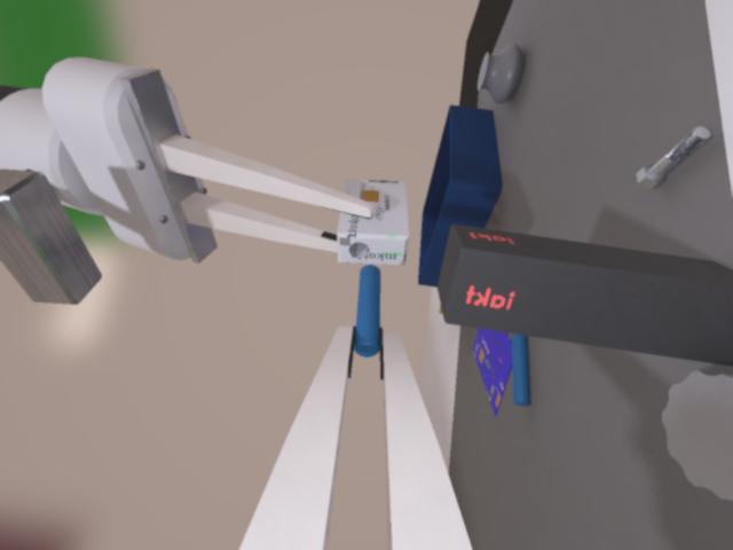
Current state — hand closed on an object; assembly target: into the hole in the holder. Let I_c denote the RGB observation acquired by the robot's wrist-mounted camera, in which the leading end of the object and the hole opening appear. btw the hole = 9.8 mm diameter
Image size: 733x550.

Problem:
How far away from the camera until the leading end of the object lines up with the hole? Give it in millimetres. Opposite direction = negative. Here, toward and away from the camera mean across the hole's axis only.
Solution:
0.5
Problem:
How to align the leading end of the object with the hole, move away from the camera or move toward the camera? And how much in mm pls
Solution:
away, 0.5 mm
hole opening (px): (359, 250)
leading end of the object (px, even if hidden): (370, 271)
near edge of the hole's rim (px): (359, 242)
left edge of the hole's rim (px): (348, 249)
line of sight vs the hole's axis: 40 degrees
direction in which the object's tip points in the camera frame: [0.04, -0.69, 0.72]
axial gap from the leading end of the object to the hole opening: 14.3 mm
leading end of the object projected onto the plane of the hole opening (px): (371, 250)
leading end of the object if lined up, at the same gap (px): (357, 271)
